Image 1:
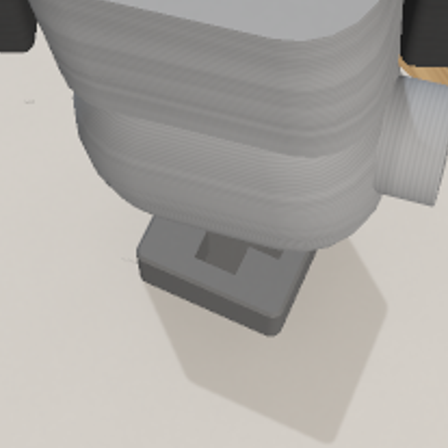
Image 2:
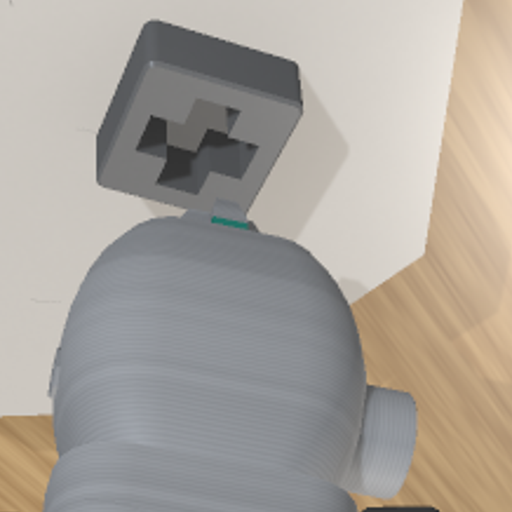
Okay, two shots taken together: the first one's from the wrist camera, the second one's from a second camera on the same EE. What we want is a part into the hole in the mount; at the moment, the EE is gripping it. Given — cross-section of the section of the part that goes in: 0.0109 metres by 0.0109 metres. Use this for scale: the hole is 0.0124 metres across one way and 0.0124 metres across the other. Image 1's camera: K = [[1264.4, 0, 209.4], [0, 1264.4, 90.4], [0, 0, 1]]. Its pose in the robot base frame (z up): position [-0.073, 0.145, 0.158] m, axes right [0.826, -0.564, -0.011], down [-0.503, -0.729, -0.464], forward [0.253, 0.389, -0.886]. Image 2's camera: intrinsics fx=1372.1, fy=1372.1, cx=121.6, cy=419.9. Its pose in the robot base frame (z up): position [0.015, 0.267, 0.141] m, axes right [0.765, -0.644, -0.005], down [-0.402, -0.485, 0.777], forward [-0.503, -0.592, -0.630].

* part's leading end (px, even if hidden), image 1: (256, 191)
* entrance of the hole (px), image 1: (237, 218)
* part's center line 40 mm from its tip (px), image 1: (220, 11)
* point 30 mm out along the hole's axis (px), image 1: (240, 96)
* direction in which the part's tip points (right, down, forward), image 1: [0.10, 0.42, 0.90]
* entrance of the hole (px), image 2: (197, 148)
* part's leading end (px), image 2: (218, 221)
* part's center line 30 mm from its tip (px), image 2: (202, 462)
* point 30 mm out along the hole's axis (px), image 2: (206, 356)
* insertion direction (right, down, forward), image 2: [0.01, -0.78, 0.63]
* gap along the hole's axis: 0.0105 m
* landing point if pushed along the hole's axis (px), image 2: (214, 155)
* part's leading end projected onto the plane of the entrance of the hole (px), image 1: (254, 228)
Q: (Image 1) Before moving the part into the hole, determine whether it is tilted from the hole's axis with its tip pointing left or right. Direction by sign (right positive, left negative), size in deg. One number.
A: 5
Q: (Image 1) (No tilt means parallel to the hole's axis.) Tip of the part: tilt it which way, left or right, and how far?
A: 5° to the left
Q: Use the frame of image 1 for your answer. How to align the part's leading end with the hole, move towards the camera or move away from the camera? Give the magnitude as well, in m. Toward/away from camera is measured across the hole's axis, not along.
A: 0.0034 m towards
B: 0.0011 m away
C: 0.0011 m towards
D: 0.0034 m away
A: B
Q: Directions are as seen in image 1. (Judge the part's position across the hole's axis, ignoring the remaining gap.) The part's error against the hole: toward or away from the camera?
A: Toward
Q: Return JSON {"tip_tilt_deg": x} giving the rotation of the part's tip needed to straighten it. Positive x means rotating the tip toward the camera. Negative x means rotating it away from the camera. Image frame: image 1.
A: {"tip_tilt_deg": 3}
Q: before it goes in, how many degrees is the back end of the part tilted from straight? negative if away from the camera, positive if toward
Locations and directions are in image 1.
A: +3°
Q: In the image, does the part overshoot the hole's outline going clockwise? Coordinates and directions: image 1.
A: No.
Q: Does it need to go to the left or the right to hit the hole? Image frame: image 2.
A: left
